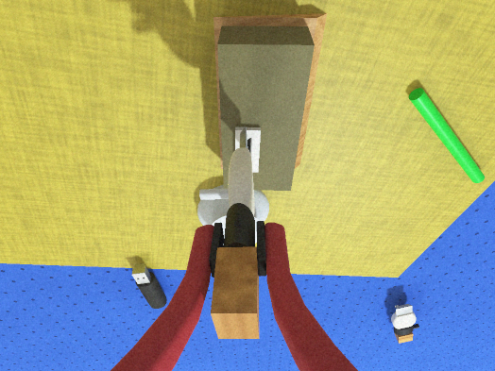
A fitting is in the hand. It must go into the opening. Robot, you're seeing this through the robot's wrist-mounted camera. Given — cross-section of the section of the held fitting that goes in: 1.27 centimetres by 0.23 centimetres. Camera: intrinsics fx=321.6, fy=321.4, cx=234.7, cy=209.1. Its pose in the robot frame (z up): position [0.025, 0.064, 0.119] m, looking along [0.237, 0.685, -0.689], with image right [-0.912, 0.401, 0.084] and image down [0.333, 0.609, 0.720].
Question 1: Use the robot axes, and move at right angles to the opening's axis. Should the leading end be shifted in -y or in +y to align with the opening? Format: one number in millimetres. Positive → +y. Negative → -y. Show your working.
Move right ≈ 1.3 mm, along [-0.91, 0.40, 0.13]
Move away from the camera ≈ 6.7 mm, along [0.41, 0.91, 0.00]
y: 1.3 × 0.4 + 6.7 × 0.91 = 6.6 mm
Final answer: 6.6
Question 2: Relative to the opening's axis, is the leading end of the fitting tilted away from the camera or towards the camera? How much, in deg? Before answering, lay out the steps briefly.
Leading end at [244, 141]
50 mm back along its center line: [239, 252]
If it were straight, that would be at [239, 252]
The difference has a component of 0.0 px towards the camera
At about 2.3 px/mm, that's 0.0 / 2.3 = 0.0 mm
Its tail end leans asin(0.0 / 50) = 0° that way
Final answer: 0°
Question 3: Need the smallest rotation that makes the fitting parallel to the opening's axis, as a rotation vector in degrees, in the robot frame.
[0, 0, 0]
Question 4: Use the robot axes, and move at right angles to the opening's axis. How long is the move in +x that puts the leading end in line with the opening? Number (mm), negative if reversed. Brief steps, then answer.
Move right ≈ 1.3 mm, along [-0.91, 0.40, 0.13]
Move away from the camera ≈ 6.7 mm, along [0.41, 0.91, 0.00]
x: 1.3 × -0.91 + 6.7 × 0.41 = 1.6 mm
Final answer: 1.6
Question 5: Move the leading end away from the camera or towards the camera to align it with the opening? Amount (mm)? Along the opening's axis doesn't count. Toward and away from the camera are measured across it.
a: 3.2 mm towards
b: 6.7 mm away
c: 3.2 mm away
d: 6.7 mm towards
b
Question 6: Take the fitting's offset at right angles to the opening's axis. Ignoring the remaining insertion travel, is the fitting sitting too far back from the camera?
No.
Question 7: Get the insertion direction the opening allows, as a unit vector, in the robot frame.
[-0.12, 0.05, -0.99]
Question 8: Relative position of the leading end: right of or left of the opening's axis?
left
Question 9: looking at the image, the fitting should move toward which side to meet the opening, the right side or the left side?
the right side
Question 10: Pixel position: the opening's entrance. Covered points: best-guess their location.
[247, 152]
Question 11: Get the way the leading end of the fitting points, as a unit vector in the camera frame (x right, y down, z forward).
[0.04, -0.72, 0.69]
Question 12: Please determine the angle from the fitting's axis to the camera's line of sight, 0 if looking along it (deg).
34°
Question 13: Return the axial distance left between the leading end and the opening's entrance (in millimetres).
2.5 mm
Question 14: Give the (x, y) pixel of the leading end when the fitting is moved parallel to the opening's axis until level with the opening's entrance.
[244, 137]
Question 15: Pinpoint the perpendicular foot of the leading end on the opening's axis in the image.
[247, 156]
